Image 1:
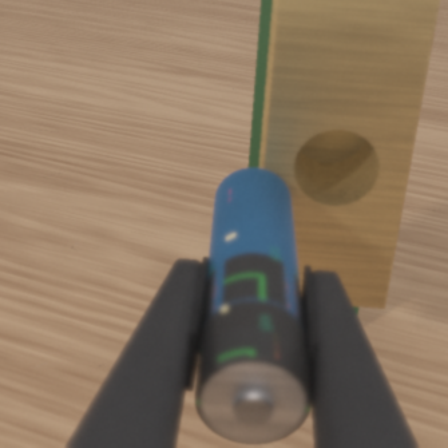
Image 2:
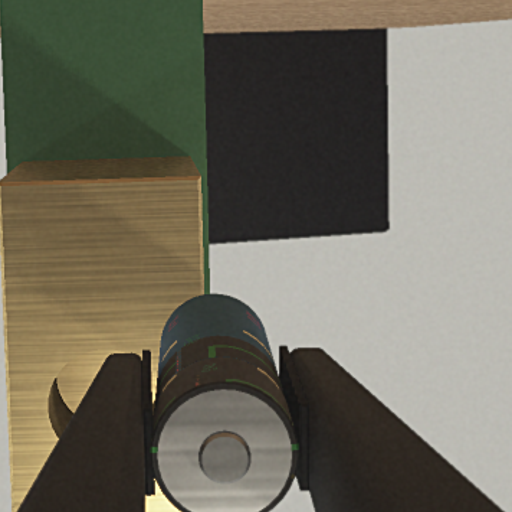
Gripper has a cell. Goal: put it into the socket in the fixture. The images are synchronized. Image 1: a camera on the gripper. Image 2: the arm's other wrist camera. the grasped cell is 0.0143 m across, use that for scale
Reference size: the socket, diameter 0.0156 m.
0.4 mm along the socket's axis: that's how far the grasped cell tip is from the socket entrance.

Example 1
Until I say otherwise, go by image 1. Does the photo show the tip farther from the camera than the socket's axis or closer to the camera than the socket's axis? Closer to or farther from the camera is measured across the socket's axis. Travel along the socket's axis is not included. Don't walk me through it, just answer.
Farther
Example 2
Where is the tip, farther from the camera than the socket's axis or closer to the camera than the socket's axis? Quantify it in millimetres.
6 mm farther
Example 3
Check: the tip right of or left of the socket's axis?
Left
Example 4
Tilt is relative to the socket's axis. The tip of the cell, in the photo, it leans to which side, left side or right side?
left
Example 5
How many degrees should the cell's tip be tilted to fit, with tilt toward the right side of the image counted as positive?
2°
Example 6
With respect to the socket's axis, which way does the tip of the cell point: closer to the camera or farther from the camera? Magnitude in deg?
0°
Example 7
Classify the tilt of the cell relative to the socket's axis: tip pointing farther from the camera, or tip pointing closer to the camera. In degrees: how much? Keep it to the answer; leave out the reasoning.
0°
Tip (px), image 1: (252, 200)
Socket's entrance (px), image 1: (336, 168)
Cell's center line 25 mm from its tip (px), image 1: (252, 280)
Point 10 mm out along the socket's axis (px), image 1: (340, 195)
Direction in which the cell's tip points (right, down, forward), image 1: [0.03, -0.40, 0.92]
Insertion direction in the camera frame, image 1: [0.06, -0.40, 0.92]
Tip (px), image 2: (213, 346)
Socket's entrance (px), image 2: (105, 406)
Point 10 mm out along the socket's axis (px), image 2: (103, 426)
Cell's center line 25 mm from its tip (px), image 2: (218, 391)
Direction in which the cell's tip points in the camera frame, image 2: [0.04, -0.11, 0.99]
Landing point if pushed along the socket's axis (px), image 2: (213, 345)
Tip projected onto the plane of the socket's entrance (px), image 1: (252, 199)
